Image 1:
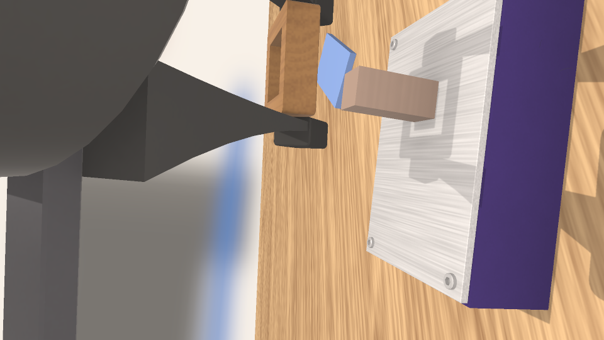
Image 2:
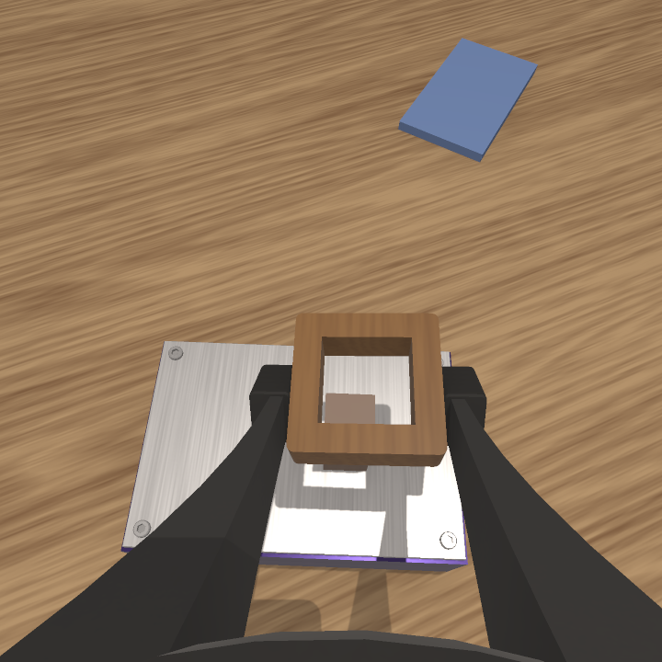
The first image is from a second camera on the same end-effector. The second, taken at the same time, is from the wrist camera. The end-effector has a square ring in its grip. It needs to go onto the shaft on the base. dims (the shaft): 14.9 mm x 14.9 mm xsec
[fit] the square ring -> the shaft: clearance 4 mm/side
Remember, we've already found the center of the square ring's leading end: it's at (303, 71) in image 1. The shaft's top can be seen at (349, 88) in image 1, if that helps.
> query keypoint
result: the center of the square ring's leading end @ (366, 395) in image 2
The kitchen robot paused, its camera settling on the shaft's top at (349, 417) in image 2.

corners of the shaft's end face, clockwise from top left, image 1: (344, 74), (359, 65), (354, 105), (340, 110)
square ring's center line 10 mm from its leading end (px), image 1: (277, 68)
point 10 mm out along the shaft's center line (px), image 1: (325, 84)
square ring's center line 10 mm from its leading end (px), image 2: (366, 380)
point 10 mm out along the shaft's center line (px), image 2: (351, 405)
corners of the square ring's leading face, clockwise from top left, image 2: (301, 333), (433, 333), (441, 467), (291, 464)
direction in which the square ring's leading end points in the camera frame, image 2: [0.06, 0.47, 0.88]
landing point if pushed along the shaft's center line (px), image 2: (361, 419)
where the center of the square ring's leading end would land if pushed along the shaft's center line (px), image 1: (351, 80)
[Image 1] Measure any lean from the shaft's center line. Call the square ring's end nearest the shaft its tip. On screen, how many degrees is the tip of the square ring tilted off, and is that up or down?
4°, up
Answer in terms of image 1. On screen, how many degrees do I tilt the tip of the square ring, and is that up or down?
4°, down
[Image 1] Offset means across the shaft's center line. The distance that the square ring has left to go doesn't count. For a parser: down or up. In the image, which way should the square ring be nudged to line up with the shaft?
down
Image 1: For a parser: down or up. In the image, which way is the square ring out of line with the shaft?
up
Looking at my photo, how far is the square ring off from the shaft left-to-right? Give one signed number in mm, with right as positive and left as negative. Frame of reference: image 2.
+3 mm
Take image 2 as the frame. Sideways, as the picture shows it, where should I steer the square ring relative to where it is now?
Further left
